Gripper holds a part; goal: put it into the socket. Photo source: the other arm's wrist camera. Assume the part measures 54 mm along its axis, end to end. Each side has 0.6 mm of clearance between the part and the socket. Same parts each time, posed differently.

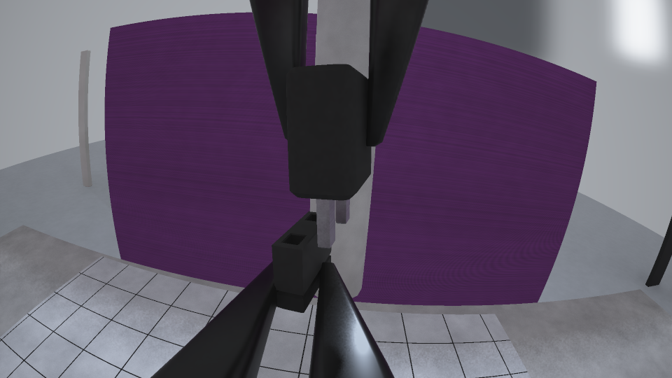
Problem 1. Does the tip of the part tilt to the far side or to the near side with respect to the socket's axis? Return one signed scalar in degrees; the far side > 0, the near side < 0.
-1

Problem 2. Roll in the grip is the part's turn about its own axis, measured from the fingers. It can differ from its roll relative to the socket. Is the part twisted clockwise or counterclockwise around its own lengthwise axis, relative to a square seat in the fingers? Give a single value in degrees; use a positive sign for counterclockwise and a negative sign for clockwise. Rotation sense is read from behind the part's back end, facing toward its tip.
-6

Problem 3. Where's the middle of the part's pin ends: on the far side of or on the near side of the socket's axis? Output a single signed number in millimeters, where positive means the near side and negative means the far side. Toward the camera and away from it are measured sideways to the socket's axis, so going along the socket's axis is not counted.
+4.8
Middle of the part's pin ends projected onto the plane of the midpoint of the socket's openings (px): (335, 232)

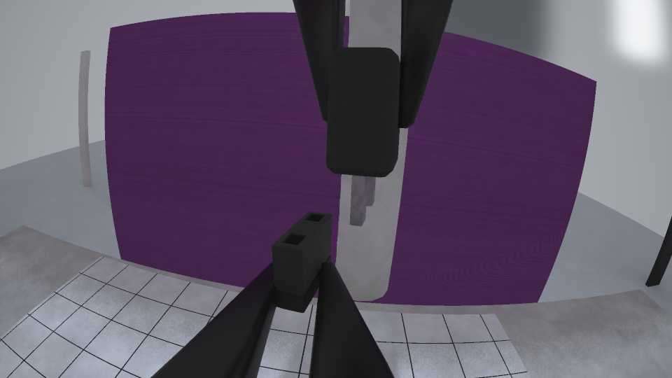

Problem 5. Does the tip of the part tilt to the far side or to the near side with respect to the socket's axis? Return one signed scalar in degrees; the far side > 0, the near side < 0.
-1

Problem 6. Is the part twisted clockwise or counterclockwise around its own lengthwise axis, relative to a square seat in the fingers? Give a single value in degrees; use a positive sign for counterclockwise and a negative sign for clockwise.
0

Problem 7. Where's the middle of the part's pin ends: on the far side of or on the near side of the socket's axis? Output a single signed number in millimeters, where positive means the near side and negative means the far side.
+0.4
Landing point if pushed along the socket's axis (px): (362, 229)

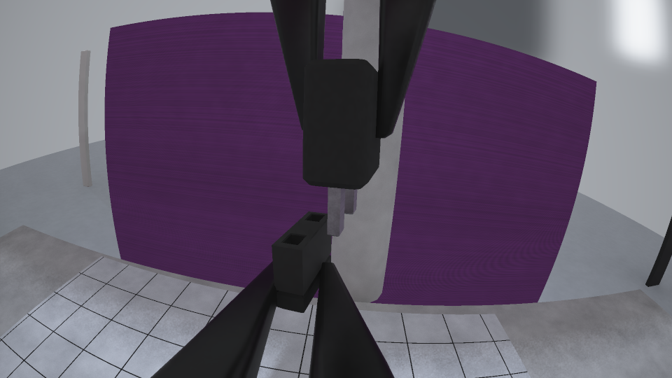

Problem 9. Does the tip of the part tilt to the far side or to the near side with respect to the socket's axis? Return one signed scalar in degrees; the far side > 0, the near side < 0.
0

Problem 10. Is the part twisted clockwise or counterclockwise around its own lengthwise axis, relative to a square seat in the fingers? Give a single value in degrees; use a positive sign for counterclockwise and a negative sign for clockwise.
0
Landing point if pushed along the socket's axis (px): (343, 228)

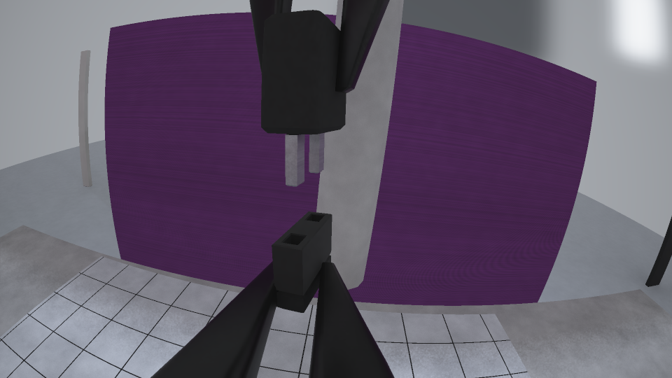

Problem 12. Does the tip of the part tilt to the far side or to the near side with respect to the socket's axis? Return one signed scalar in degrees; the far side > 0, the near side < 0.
0

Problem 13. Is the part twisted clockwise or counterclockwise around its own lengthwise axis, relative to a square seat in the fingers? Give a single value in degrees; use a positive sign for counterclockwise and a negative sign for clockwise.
0

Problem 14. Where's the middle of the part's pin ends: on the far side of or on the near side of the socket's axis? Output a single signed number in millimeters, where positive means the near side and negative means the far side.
-2.6
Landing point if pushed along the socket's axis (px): (306, 224)

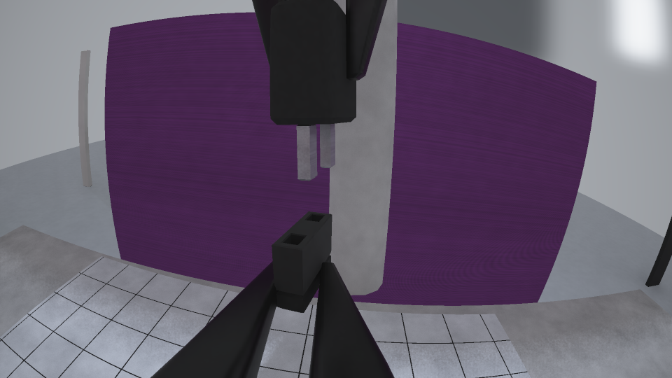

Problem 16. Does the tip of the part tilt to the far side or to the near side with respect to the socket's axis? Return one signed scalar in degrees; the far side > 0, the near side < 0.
-1

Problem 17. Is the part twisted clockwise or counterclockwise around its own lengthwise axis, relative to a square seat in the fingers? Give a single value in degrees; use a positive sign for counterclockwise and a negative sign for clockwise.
0

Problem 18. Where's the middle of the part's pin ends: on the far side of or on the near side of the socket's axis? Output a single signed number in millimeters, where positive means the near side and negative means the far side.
+2.1
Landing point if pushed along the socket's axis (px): (318, 229)

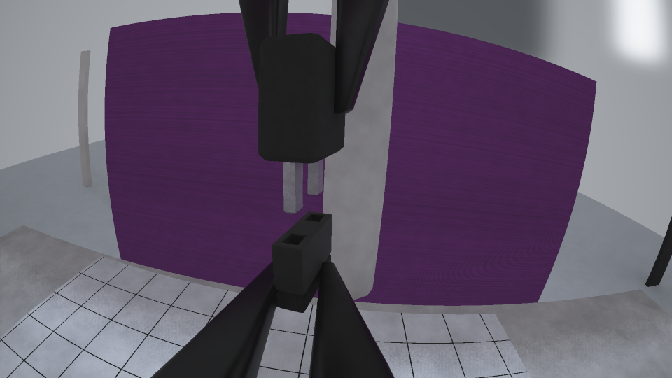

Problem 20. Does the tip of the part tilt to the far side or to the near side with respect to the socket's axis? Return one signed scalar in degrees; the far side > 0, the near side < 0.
0

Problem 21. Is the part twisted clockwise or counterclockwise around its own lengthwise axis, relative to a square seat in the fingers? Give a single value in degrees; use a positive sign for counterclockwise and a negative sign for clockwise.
0

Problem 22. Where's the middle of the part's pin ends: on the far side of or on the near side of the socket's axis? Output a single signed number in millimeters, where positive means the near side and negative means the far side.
0.0
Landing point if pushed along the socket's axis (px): (305, 227)

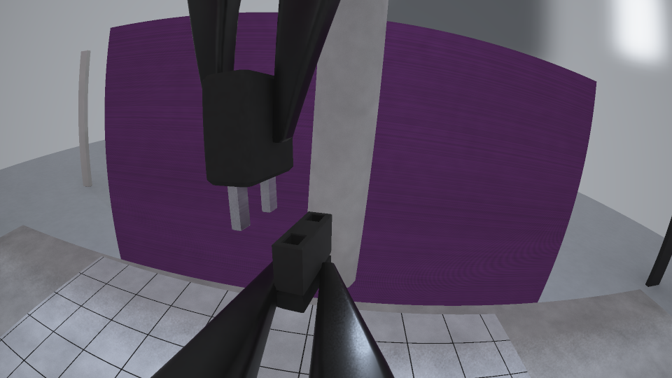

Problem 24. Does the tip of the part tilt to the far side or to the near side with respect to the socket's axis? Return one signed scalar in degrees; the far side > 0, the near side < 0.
-1

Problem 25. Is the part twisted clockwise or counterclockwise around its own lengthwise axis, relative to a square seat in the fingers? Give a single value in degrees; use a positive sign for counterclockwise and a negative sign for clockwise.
0

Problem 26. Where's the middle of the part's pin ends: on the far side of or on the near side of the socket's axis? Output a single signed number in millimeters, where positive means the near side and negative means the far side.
-9.5
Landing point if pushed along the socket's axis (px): (256, 219)

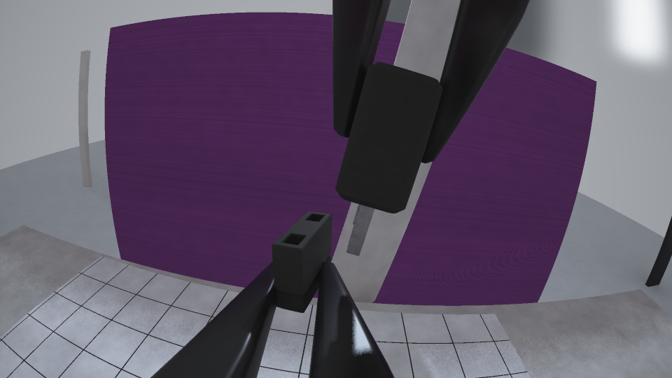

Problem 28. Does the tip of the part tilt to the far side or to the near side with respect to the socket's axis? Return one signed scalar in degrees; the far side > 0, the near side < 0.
+3

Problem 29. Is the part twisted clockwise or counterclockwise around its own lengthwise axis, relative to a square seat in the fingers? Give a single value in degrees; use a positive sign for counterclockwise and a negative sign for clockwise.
+14

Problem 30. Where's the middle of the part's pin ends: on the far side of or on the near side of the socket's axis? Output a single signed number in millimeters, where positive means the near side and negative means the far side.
+8.4
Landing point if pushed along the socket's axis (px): (355, 237)
